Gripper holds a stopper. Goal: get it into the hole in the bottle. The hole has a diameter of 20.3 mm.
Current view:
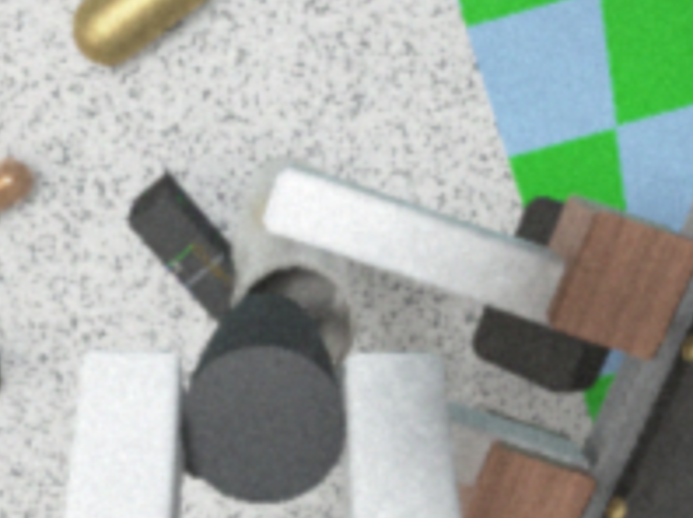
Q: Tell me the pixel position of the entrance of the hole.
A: (293,322)
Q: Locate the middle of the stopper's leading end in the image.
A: (267,345)
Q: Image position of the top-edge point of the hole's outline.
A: (294,266)
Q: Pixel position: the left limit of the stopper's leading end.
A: (214,344)
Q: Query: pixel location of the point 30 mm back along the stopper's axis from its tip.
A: (263,407)
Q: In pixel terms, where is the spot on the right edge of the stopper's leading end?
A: (320,345)
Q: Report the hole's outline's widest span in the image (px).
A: 114 px
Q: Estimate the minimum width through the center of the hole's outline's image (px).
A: 110 px
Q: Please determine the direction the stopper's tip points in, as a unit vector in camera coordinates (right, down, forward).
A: [0.02, -0.32, 0.95]
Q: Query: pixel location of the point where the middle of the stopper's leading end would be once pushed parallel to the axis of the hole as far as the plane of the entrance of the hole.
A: (268,309)
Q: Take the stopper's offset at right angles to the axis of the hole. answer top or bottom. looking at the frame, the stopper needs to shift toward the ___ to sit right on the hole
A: bottom
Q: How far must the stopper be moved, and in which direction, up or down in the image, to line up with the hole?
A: 2.5 mm down
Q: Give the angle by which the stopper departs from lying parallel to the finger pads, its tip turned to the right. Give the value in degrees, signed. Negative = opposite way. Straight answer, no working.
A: 1
